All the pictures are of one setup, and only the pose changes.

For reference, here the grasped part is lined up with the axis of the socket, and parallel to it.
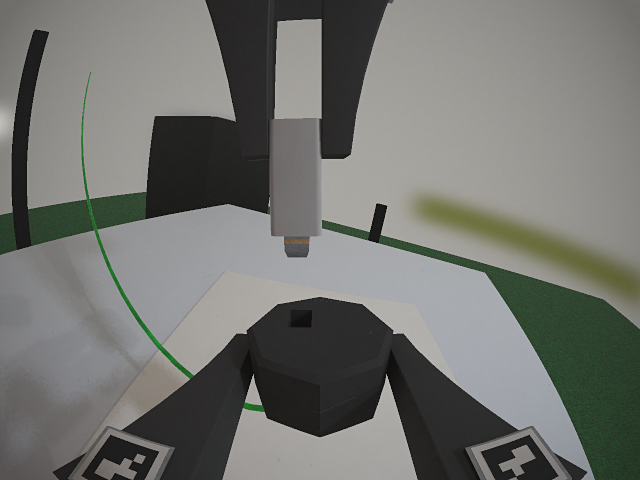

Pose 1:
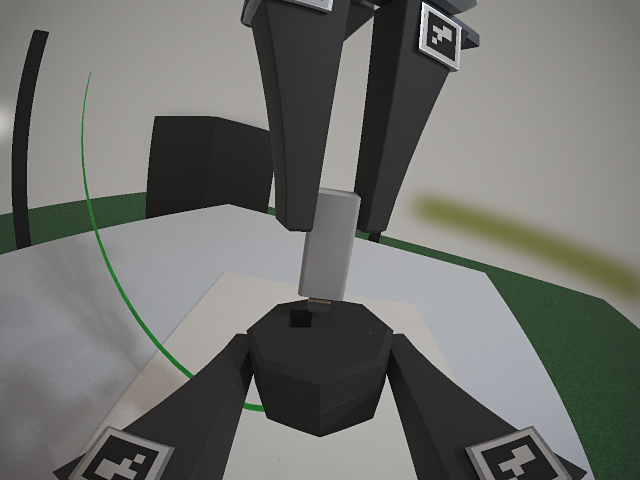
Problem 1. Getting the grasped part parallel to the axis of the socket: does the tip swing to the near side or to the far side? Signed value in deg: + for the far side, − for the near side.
-2
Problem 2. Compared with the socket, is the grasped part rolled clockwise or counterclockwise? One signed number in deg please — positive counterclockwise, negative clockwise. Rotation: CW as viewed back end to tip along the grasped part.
0
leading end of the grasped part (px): x=317, y=306
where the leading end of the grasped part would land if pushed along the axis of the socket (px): x=317, y=313
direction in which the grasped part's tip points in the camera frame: [-0.14, 0.95, 0.29]

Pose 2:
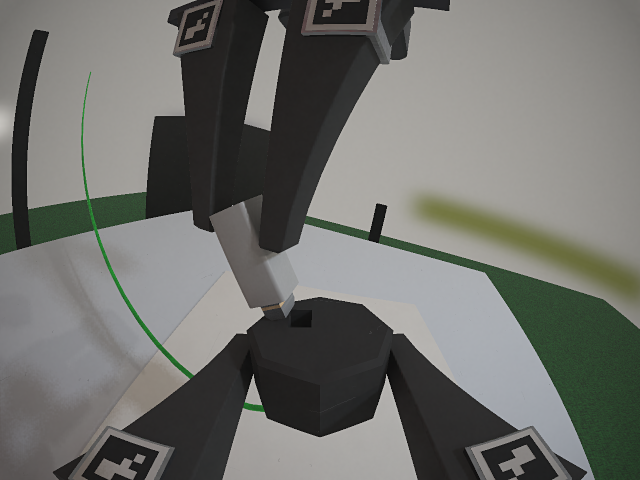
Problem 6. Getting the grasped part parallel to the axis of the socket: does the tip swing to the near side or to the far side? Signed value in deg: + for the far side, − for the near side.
5
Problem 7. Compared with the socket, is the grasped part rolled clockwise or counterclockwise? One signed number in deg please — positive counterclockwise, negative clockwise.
-14
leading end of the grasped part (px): x=283, y=312
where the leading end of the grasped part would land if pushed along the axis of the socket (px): x=283, y=315
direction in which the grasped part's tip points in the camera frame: [0.35, 0.91, 0.21]

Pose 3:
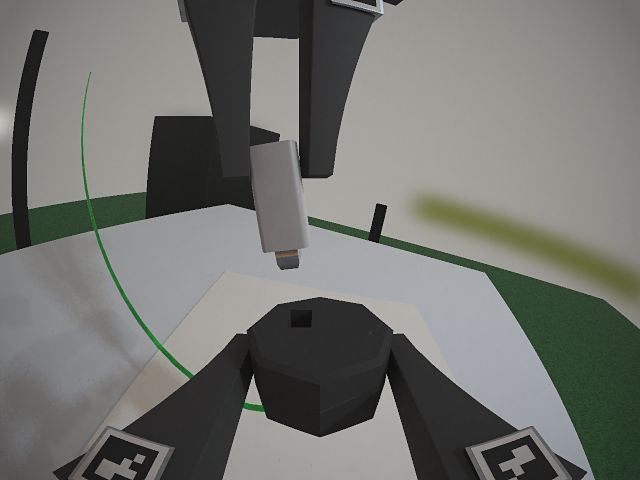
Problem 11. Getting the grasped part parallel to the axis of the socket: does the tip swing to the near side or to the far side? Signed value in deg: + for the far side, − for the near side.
1
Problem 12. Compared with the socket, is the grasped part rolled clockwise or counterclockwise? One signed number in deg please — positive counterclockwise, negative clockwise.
0
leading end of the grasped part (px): x=291, y=264
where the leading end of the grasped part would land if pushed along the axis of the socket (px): x=293, y=310
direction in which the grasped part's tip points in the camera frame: [0.13, 0.96, 0.26]

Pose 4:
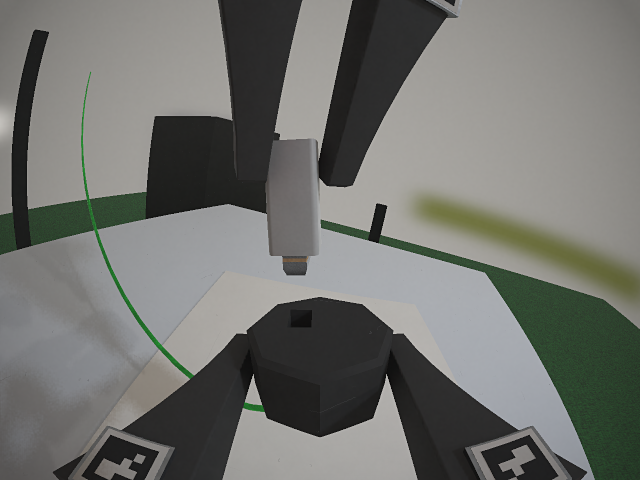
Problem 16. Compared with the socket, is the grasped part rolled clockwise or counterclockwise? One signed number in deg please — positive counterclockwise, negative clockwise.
-3
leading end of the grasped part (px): x=297, y=270
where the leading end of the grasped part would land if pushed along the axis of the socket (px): x=299, y=318
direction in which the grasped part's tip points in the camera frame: [0.02, 0.96, 0.27]

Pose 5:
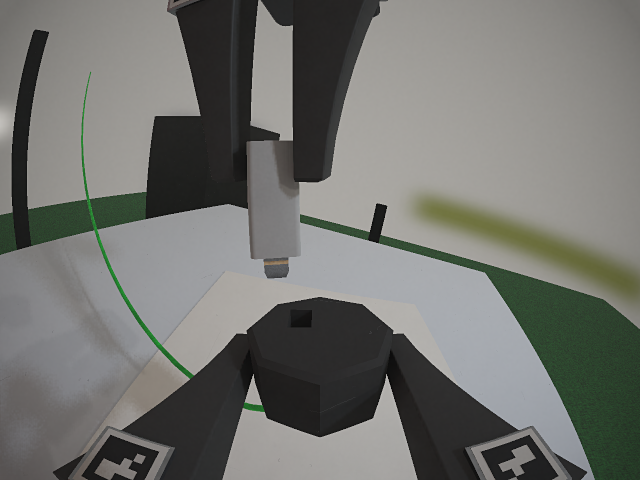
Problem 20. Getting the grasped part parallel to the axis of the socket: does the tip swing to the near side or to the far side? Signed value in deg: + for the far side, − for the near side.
2
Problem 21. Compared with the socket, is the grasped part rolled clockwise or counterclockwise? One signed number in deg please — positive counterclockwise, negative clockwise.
12
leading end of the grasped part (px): x=275, y=273
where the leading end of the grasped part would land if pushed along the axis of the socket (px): x=279, y=320
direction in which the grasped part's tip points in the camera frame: [0.00, 0.97, 0.24]

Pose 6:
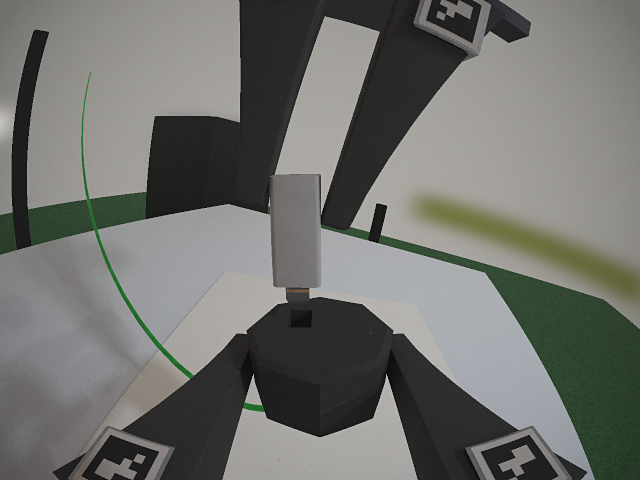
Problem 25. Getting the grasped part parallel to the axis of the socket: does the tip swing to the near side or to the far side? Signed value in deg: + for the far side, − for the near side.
0
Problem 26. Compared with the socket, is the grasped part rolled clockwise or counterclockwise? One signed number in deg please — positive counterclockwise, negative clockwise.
0
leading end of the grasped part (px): x=299, y=297
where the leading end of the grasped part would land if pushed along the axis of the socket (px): x=299, y=318
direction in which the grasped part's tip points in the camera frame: [0.00, 0.96, 0.27]

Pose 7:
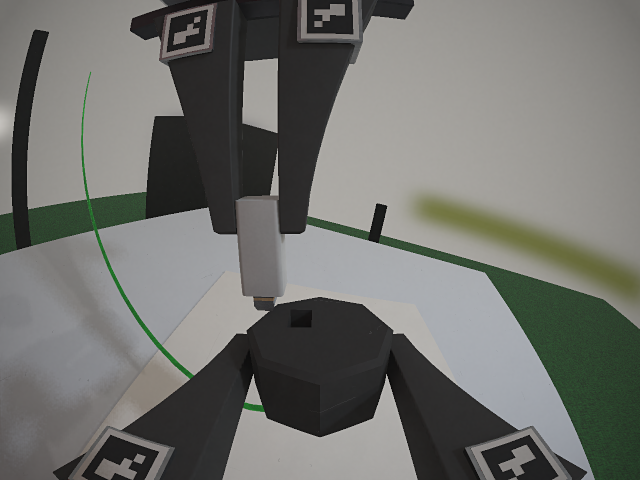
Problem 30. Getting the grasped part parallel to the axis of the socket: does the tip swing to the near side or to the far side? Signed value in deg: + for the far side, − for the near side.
0
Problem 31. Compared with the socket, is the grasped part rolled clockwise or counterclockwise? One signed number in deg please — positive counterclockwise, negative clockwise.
0
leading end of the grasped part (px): x=267, y=305
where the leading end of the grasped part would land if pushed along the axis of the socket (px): x=267, y=305
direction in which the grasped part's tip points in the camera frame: [0.00, 0.96, 0.27]
